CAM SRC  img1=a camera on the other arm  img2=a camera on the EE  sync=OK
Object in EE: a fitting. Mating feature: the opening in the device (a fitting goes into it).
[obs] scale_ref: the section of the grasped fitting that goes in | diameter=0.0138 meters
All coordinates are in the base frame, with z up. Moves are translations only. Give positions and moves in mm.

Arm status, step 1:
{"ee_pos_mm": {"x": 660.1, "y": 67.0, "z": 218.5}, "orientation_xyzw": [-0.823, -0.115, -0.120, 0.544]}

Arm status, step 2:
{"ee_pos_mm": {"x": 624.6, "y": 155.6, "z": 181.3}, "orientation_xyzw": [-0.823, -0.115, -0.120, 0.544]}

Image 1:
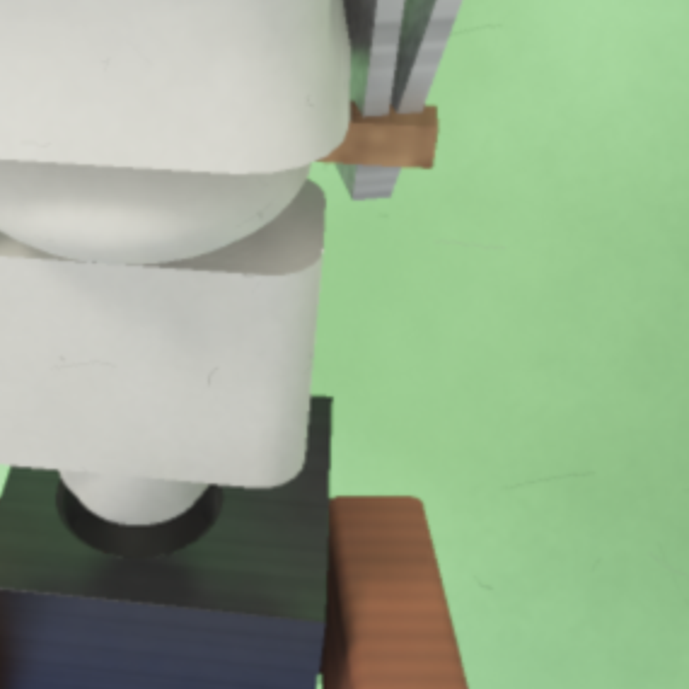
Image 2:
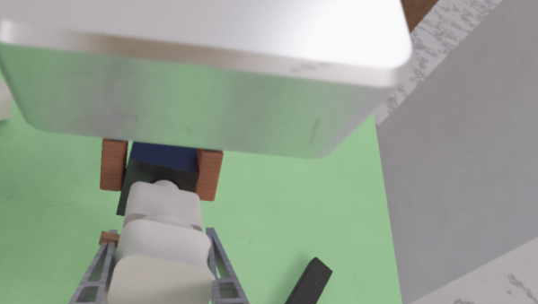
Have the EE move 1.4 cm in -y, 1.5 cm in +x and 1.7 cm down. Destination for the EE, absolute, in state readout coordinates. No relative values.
{"x": 639.6, "y": 141.6, "z": 164.3}
